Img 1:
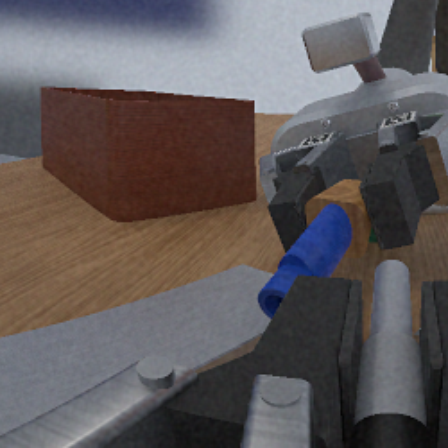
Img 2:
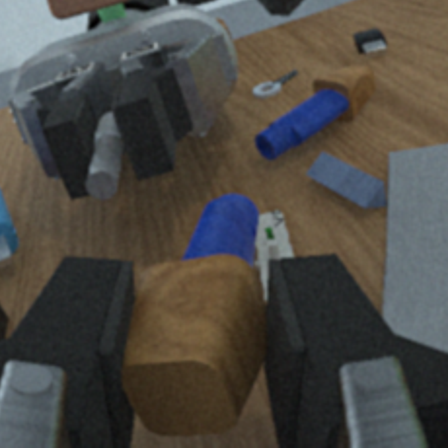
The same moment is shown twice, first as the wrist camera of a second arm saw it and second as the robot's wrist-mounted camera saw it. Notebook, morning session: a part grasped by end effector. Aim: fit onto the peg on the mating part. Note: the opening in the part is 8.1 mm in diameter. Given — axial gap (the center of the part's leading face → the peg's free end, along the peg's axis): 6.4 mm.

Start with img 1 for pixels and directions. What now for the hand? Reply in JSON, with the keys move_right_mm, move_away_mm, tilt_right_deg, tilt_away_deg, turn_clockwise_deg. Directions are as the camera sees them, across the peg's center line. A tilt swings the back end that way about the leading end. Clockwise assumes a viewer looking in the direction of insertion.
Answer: {"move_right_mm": 24.1, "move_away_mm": -21.6, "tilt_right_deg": -11, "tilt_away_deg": 11, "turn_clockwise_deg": 0}
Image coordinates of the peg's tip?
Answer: (392, 274)
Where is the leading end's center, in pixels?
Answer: (278, 307)
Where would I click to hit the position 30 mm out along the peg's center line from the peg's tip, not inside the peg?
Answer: (392, 223)
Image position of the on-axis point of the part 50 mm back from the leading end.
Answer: (343, 217)
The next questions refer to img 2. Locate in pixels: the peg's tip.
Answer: (101, 185)
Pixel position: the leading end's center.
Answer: (233, 216)
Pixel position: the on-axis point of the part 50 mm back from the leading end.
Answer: (198, 338)
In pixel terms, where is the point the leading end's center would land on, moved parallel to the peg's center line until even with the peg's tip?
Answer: (229, 205)
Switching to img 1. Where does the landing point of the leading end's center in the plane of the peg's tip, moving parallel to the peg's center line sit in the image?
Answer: (272, 320)
